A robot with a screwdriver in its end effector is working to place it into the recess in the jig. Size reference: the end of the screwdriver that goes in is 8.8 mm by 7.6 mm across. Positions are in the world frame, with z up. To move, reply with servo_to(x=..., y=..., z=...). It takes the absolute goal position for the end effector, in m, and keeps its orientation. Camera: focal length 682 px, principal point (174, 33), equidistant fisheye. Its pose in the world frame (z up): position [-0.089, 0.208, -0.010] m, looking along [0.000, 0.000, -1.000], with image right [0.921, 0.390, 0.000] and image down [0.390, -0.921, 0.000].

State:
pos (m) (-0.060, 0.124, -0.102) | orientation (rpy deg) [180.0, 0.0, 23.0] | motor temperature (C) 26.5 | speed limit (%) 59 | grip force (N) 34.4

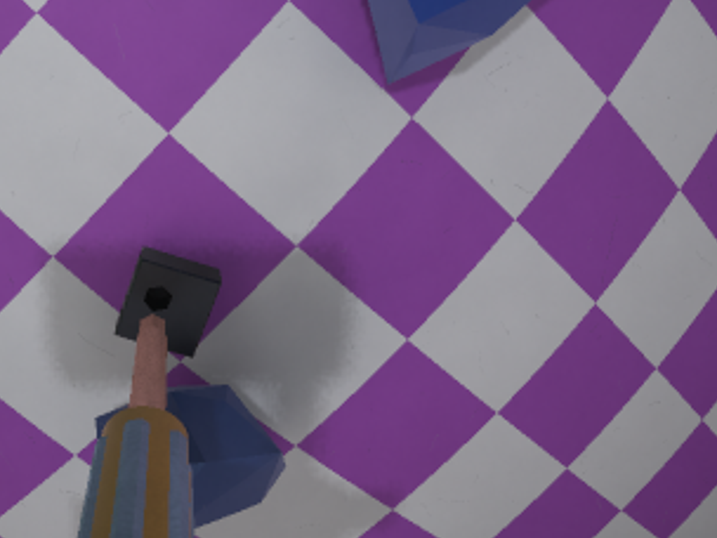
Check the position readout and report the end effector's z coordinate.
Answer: -0.102 m
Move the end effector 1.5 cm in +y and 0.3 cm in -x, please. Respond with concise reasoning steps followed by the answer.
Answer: Now at (-0.060, 0.124, -0.102)
Move by (-0.003, 0.015, 0.000)
x: -0.060 - 0.003 = -0.063
y: 0.124 + 0.015 = 0.139
z: -0.102 + 0.000 = -0.102
=> servo_to(x=-0.063, y=0.139, z=-0.102)
